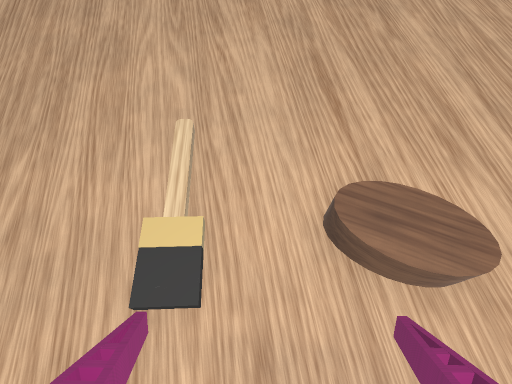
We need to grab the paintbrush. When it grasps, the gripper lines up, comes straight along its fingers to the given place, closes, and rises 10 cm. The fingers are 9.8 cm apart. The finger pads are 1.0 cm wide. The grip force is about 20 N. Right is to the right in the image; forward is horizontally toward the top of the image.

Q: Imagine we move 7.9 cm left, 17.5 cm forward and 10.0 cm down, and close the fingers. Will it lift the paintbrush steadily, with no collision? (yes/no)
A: yes

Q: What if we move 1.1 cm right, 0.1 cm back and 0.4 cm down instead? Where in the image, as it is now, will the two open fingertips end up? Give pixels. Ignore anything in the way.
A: (176, 326) and (417, 330)

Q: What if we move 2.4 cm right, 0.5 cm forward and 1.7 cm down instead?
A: (214, 313) and (427, 317)

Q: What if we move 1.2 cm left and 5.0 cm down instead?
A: (152, 331) and (331, 334)

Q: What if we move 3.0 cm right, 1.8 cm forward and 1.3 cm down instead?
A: (228, 283) and (436, 287)

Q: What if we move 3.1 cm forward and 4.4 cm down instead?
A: (180, 271) and (348, 275)

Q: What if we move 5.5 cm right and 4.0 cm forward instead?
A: (282, 229) and (489, 234)

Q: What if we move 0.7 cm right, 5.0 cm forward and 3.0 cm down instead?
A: (191, 232) and (362, 235)
